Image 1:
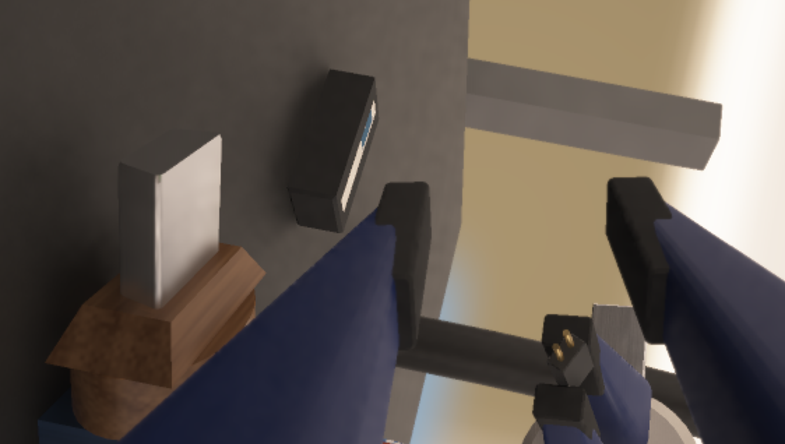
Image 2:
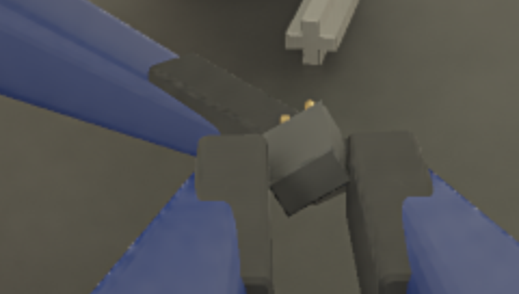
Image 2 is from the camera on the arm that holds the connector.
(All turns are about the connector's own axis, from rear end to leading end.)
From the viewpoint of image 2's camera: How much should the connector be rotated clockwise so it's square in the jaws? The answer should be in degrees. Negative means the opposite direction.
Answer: 30

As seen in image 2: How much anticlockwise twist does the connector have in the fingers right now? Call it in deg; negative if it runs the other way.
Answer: 30

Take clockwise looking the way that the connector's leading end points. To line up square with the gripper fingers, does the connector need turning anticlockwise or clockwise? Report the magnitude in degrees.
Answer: 30° clockwise

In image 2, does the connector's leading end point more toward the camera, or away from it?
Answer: Away

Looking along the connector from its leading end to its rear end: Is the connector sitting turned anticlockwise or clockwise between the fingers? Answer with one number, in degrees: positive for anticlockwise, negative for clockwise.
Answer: -30
